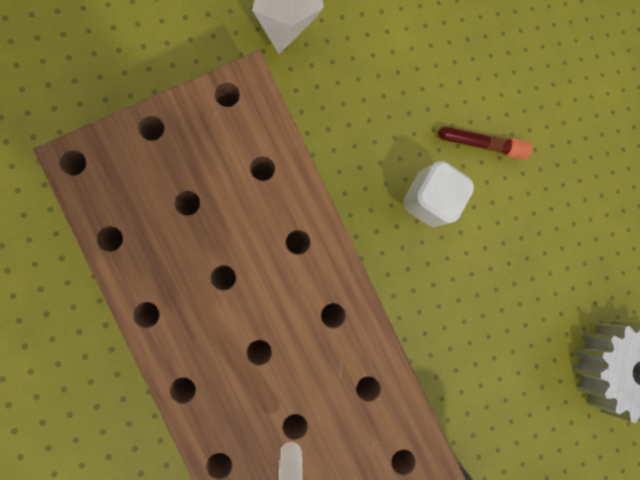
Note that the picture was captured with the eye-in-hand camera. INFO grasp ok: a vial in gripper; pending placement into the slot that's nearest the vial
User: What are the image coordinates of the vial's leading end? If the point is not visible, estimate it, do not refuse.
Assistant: [290, 451]

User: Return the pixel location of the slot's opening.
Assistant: [295, 426]

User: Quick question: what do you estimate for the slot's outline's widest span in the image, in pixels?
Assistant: 26

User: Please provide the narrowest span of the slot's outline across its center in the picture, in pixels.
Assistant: 25

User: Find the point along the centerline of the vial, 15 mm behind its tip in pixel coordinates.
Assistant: [290, 468]

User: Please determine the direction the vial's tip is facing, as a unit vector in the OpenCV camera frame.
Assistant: [-0.05, 0.01, 1.00]

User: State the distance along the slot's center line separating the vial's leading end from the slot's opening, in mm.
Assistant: 22.7

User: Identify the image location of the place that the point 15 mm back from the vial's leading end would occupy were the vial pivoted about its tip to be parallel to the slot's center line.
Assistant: [292, 467]

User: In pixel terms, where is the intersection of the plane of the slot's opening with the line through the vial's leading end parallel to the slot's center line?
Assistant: [288, 432]
